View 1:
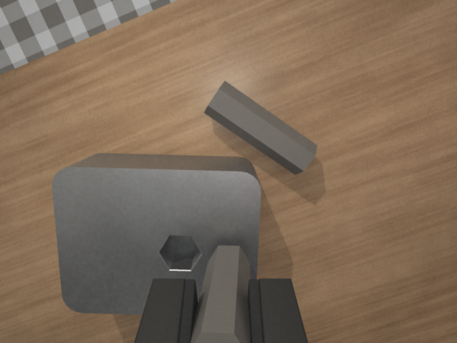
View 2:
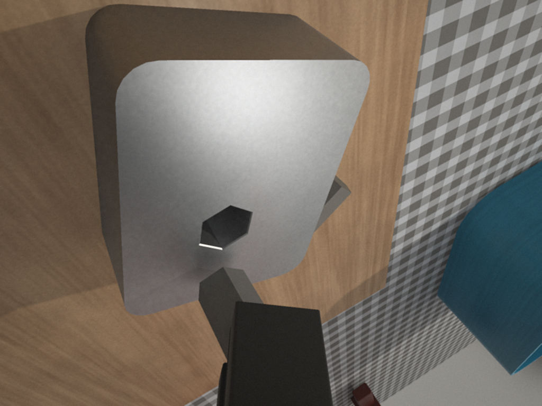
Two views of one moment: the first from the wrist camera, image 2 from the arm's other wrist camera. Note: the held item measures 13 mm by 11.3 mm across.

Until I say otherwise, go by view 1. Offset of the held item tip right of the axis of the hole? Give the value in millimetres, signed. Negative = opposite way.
15.6
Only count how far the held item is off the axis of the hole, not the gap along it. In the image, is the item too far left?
No
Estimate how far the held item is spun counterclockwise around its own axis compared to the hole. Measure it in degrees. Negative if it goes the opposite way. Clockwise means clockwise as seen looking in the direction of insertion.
2
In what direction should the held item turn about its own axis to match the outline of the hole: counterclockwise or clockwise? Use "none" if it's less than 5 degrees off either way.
none
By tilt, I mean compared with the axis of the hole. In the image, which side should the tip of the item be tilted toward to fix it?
Left
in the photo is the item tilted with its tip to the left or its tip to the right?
right
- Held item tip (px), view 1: [228, 262]
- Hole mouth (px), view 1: [180, 253]
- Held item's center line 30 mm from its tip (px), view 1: [221, 326]
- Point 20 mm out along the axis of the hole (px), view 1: [169, 287]
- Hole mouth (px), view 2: [226, 228]
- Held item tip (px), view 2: [220, 284]
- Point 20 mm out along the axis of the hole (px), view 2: [266, 297]
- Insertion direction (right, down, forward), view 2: [-0.46, -0.64, 0.61]
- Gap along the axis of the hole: 3.7 mm
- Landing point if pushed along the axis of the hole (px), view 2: [215, 273]
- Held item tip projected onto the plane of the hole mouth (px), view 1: [229, 256]
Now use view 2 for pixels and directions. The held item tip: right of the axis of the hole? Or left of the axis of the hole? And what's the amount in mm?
Left, 7.3 mm
